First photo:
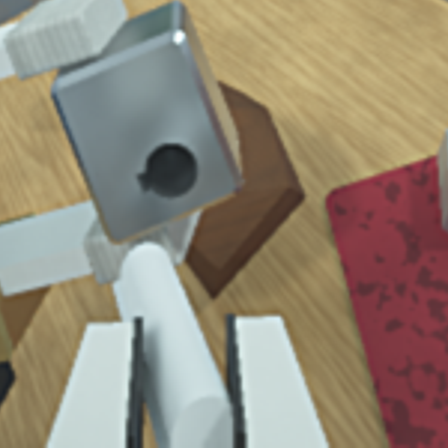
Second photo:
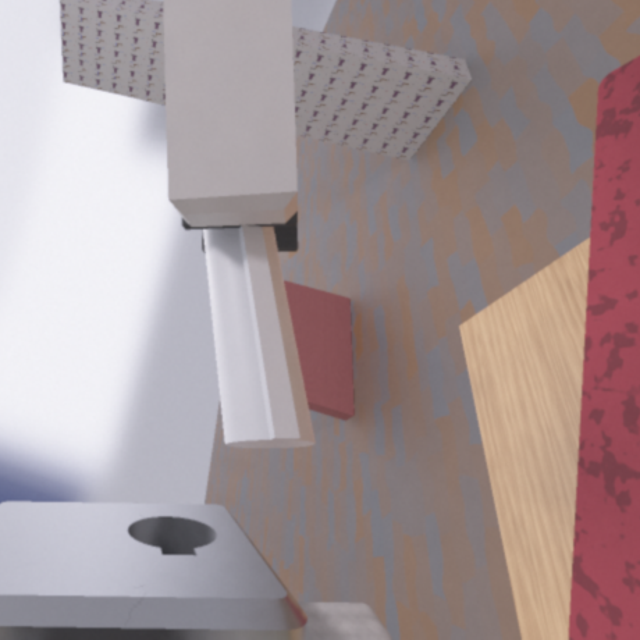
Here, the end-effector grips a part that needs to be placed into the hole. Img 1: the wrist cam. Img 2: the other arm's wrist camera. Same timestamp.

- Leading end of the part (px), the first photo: [145, 271]
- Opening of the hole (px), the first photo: [171, 170]
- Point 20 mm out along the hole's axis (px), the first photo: [168, 226]
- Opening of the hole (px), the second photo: [171, 531]
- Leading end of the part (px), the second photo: [269, 444]
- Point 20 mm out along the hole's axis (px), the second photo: [167, 362]
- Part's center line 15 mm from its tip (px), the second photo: [250, 315]
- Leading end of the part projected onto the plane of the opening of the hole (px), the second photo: [278, 564]
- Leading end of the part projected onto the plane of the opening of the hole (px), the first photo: [149, 235]
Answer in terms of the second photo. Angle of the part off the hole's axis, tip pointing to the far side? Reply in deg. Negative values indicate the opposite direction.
-15
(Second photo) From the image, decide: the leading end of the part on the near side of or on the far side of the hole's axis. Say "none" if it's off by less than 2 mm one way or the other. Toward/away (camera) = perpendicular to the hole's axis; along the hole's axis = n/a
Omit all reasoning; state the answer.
Near side
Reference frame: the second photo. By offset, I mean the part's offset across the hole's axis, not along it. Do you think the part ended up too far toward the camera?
Yes
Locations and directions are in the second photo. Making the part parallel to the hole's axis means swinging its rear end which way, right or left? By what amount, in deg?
Right, 3°
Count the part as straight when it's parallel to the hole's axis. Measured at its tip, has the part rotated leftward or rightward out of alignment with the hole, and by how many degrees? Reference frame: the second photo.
Rightward, 3°
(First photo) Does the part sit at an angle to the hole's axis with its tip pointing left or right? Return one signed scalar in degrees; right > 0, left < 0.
-13
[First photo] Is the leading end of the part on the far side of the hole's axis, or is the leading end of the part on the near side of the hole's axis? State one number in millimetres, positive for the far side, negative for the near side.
13.1
